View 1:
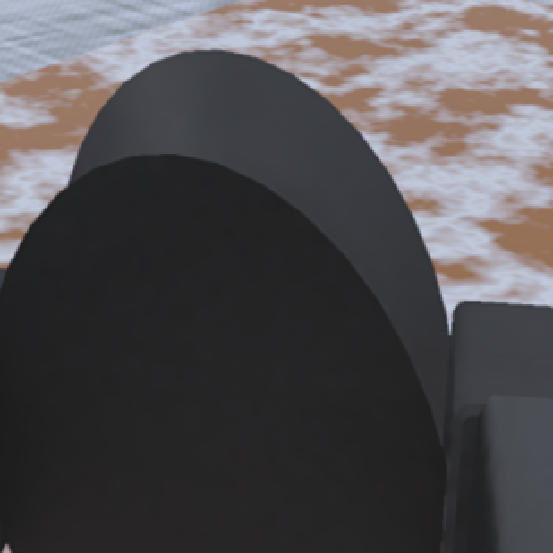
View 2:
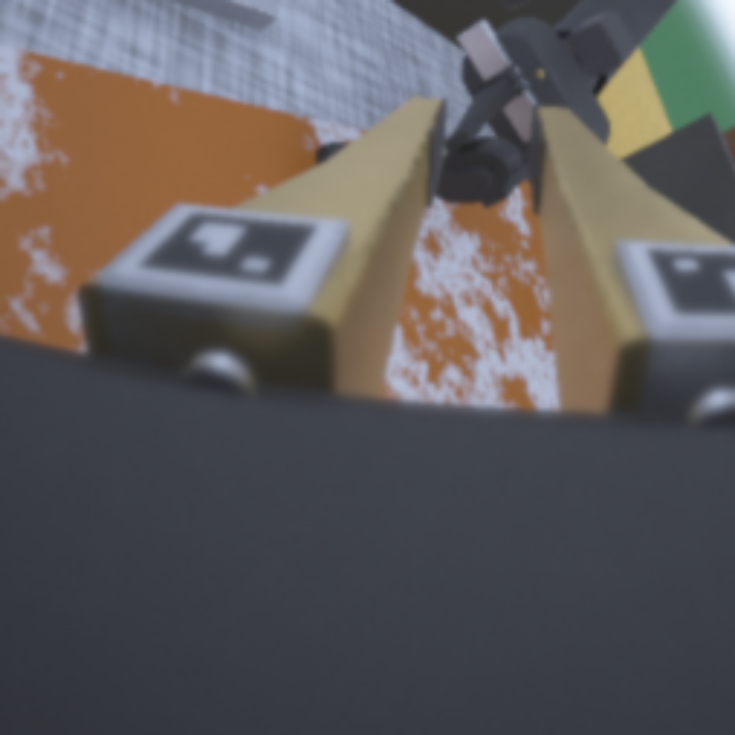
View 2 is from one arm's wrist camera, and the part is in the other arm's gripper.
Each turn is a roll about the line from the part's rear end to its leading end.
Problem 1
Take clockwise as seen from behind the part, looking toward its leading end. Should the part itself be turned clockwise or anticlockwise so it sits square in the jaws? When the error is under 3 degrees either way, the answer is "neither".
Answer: Clockwise

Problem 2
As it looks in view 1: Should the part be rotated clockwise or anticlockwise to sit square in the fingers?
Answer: Clockwise

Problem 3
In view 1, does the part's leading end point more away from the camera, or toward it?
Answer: Away

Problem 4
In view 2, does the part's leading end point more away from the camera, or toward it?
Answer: Toward

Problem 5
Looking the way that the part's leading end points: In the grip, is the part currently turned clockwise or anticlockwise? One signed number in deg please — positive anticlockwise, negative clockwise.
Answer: 15
